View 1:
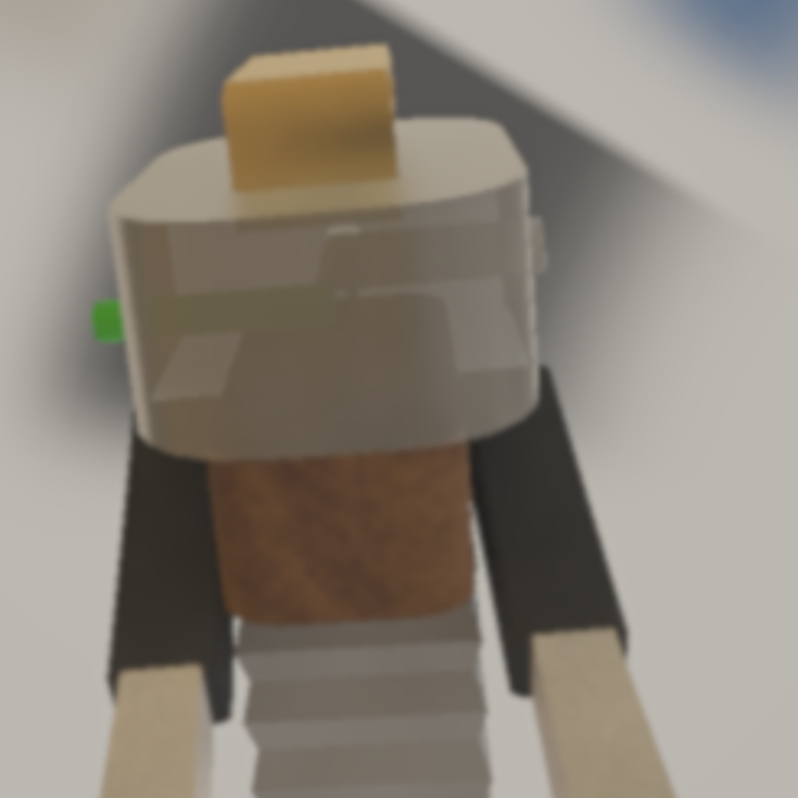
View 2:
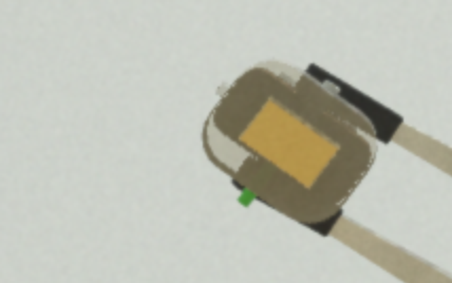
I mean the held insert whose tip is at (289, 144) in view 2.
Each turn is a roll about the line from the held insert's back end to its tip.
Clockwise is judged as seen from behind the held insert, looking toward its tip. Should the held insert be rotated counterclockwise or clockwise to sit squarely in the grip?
clockwise

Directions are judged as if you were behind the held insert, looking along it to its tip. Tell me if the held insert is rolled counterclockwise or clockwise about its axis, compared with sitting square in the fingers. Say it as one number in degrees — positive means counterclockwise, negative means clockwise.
4

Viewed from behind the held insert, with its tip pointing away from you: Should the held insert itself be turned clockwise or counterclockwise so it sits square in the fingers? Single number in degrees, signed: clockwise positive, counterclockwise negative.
4
